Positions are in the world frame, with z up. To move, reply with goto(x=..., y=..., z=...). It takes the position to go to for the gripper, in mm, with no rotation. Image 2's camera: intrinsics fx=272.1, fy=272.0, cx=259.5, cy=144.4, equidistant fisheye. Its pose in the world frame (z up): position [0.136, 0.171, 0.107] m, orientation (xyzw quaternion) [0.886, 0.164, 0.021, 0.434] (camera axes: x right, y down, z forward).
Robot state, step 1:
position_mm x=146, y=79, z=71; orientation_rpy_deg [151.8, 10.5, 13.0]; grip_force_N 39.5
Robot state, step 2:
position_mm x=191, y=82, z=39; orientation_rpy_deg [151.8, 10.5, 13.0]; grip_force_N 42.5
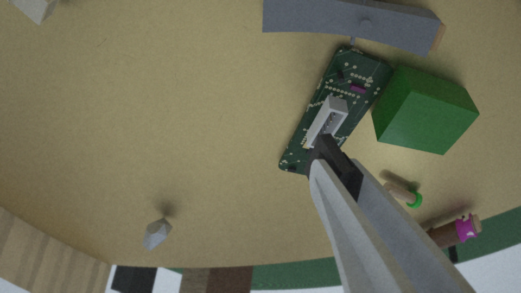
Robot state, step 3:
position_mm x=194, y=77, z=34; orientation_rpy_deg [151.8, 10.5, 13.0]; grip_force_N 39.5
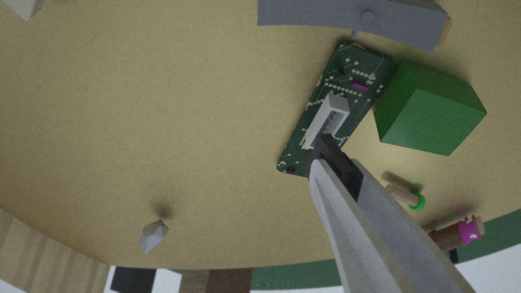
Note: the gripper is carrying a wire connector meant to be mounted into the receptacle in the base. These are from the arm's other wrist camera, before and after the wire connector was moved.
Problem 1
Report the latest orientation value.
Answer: [151.8, 10.5, 13.0]
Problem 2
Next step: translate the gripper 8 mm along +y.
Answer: goto(x=194, y=85, z=34)
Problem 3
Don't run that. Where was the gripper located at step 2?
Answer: x=191, y=82, z=39
